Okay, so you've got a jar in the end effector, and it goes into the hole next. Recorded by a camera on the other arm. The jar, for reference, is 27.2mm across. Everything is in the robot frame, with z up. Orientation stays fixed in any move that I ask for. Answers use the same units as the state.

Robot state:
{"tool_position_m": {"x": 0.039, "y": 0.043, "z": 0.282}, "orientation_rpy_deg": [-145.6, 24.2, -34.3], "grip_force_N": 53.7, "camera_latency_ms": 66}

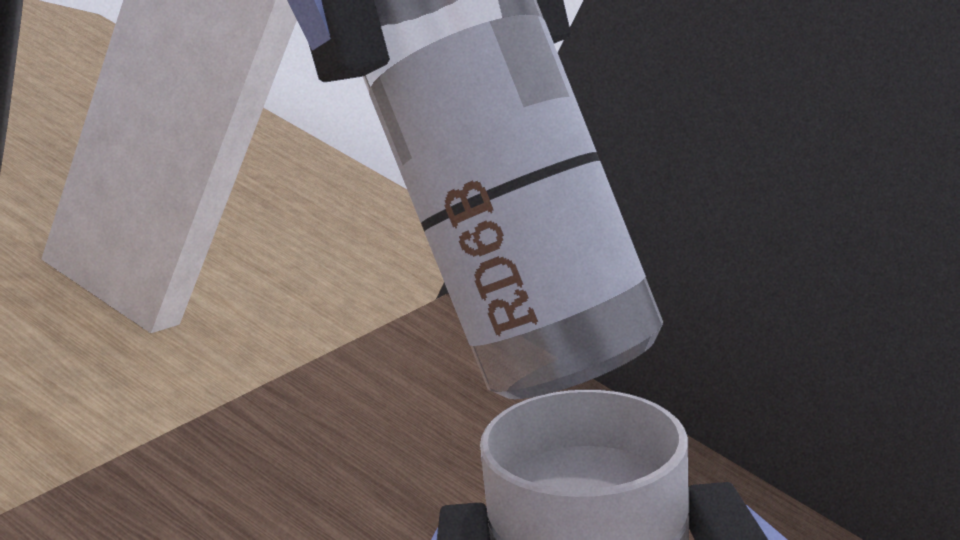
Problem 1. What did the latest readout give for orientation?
[-145.6, 24.2, -34.3]
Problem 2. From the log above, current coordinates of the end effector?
{"x": 0.039, "y": 0.043, "z": 0.282}
